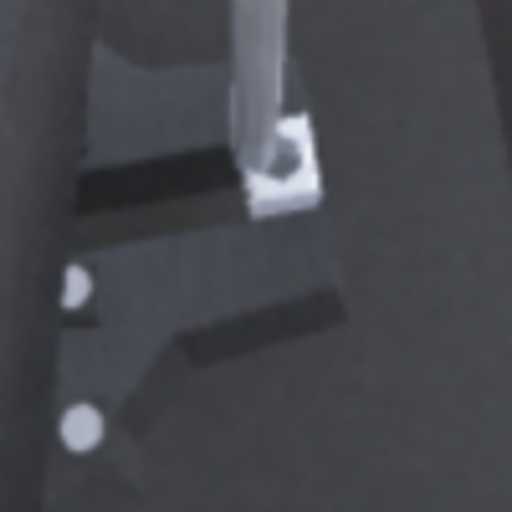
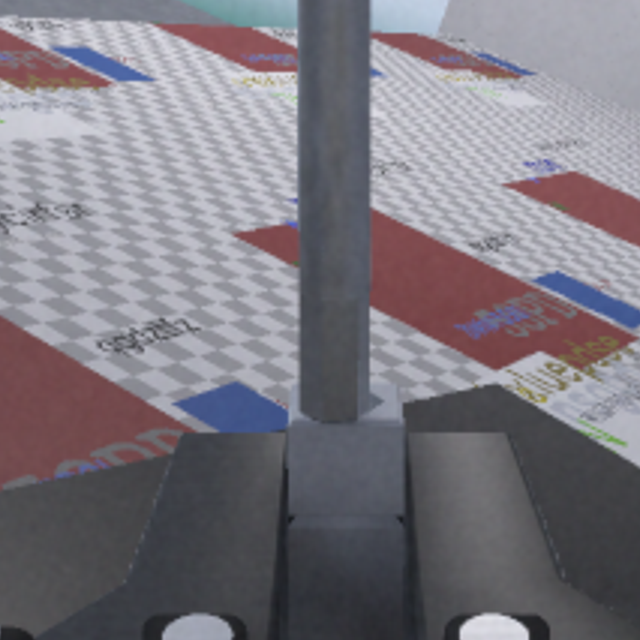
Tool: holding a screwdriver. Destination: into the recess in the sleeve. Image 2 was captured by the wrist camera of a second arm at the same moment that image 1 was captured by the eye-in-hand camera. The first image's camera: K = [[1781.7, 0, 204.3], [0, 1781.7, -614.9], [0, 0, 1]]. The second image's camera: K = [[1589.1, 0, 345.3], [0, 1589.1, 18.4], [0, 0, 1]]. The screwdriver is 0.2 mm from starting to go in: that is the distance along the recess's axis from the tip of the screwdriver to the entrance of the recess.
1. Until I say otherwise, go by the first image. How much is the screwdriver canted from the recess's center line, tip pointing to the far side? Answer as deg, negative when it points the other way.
0
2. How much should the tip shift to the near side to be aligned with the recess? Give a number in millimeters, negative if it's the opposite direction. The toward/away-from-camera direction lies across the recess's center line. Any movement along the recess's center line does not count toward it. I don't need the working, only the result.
+0.5
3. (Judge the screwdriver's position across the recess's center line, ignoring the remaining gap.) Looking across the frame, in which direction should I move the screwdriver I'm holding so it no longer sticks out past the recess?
To the right.
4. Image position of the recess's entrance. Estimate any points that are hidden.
(279, 157)
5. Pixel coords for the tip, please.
(254, 152)
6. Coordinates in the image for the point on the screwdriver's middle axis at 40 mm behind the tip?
(258, 17)
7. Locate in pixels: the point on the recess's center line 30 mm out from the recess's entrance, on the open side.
(277, 60)
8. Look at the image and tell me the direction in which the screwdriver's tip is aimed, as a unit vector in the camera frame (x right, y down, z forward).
[0.01, 0.68, 0.74]
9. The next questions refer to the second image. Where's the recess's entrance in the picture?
(345, 401)
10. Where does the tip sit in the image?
(334, 413)
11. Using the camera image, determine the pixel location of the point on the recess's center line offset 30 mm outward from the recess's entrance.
(345, 33)
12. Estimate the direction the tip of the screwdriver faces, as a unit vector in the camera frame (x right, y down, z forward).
[0.00, 0.99, 0.12]
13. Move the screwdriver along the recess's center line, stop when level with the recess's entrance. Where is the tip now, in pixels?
(334, 415)
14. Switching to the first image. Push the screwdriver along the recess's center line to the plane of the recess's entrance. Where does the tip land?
(254, 153)
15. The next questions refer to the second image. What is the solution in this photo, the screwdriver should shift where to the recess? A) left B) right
B
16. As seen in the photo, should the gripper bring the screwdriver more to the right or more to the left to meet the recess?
It should bring it more to the right.
